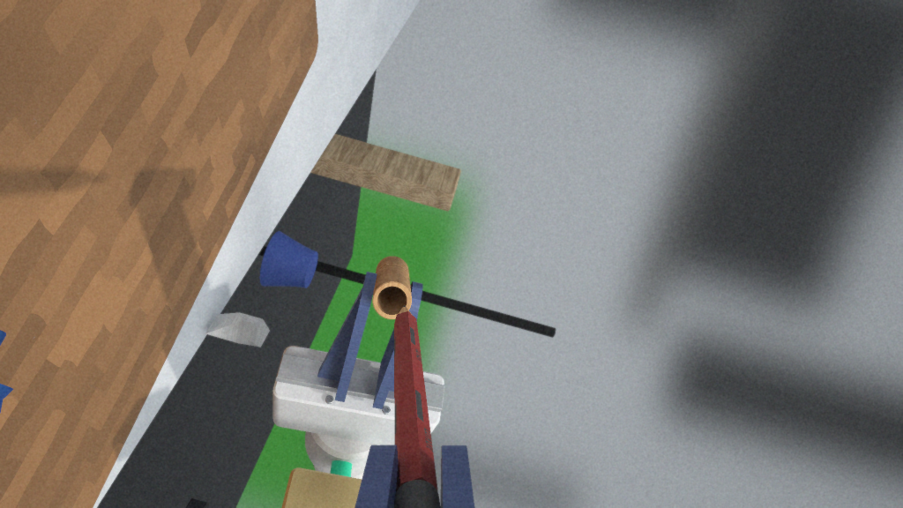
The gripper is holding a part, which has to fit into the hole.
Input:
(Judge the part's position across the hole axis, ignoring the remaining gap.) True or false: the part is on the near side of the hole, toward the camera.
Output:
True
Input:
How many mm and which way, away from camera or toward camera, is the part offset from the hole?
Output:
4.2 mm toward the camera.
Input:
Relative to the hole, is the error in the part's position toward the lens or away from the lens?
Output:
Toward the lens
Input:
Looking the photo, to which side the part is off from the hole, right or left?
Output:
Right
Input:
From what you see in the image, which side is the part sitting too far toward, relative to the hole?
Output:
The right
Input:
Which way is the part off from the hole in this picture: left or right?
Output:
right
